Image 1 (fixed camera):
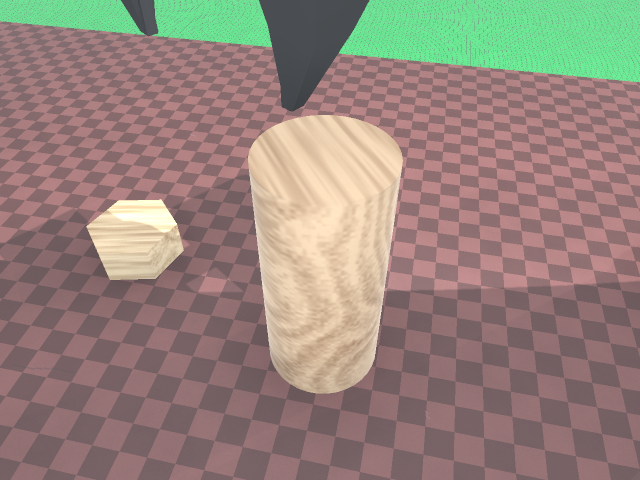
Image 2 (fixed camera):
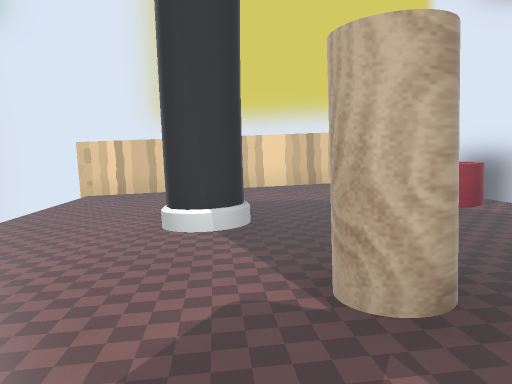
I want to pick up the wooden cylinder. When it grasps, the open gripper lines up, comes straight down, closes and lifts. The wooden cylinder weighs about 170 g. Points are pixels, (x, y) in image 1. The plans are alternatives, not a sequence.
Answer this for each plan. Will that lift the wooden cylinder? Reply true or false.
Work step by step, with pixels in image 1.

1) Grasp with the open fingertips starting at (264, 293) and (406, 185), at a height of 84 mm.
Way in: clear.
The fingers overlap it by 35 mm from their tips.
Width at the pads: 52 mm
Once gripped, the pads press on it about 15° from head-on.
Weight: about 170 g
Center of mass: (323, 268), 8 mm horizontally from the middle of where it's gripped
The pads can hold that.
Answer: true

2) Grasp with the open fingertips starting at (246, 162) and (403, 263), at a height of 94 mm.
Way in: clear.
The fingers overlap it by 24 mm from their tips.
Width at the pads: 54 mm
Once gripped, the pads press on it head-on.
Weight: about 170 g
Center of mass: (323, 268), 3 mm horizontally from the middle of where it's gripped
The pads can hold that.
Answer: true

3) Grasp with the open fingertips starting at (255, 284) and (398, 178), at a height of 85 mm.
Way in: clear.
The fingers overlap it by 33 mm from their tips.
Width at the pads: 54 mm
Once gripped, the pads press on it about 5° from head-on.
Weight: about 170 g
Center of mass: (323, 268), 4 mm horizontally from the middle of where it's gripped
The pads can hold that.
Answer: true

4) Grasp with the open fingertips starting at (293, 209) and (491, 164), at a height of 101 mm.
Way in: a finger hits the wooden cylinder at (284, 169).
Answer: false

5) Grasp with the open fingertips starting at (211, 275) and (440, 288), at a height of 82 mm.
Way in: clear.
The fingers overlap it by 37 mm from their tips.
They meet a corner or a slope.
That's too steep for friction to hold.
Answer: false

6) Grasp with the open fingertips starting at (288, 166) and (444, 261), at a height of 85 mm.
Way in: clear.
The fingers overlap it by 33 mm from their tips.
Width at the pads: 47 mm
Once gripped, the pads press on it about 20° from head-on.
Weight: about 170 g
Center of mass: (323, 268), 16 mm horizontally from the middle of where it's gripped
The pads can hold that.
Answer: true

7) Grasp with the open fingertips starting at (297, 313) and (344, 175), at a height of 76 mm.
Way in: clear.
The fingers overlap it by 43 mm from their tips.
Width at the pads: 54 mm
Once gripped, the pads press on it head-on.
Weight: about 170 g
Center of mass: (323, 268), 2 mm horizontally from the middle of where it's gripped
The pads can hold that.
Answer: true
